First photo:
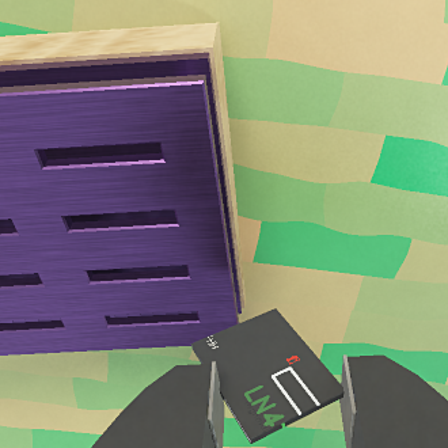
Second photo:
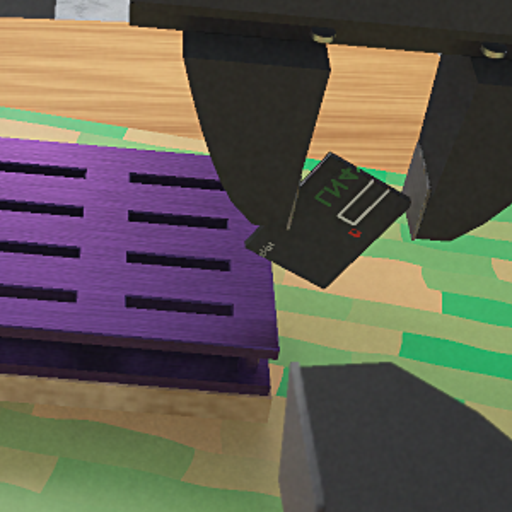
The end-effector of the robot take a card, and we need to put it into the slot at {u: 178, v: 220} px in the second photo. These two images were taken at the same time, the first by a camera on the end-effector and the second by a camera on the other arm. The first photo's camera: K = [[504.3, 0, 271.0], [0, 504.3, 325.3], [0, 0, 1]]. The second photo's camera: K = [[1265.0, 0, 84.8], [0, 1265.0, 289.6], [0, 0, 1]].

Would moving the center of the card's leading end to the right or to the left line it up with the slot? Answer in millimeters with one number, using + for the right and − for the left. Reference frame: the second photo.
-28.2

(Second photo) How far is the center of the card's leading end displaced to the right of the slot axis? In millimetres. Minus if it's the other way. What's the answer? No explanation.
28.2

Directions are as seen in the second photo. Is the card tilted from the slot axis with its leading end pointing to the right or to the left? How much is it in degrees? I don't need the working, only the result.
left, 27°

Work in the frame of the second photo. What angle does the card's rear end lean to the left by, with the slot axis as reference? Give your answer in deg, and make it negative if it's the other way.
-27

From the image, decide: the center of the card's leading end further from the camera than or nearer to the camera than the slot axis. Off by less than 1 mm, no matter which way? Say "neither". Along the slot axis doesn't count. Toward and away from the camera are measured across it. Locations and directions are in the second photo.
nearer

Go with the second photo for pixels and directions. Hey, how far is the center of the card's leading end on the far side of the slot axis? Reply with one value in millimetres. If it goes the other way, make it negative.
-22.5

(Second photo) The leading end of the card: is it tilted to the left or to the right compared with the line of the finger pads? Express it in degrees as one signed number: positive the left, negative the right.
28
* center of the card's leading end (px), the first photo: (234, 327)
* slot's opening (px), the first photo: (120, 221)
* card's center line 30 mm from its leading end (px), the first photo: (295, 410)
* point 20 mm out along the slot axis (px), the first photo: (102, 277)
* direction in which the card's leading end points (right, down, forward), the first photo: [-0.48, -0.60, 0.64]
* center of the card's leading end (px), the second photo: (284, 266)
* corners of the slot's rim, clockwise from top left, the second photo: (129, 211), (226, 219), (227, 228), (129, 220)
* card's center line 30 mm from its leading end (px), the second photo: (366, 183)
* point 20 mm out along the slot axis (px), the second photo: (188, 158)
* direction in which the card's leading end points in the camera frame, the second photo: [-0.53, 0.62, 0.58]
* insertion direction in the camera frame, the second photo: [-0.07, 0.73, 0.68]
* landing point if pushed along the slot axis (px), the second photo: (276, 298)
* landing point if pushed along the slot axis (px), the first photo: (235, 299)

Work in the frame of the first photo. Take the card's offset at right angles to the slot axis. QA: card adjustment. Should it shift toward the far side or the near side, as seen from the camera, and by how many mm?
Near side, 18.6 mm

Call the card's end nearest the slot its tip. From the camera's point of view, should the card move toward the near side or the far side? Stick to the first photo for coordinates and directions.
Toward the near side.
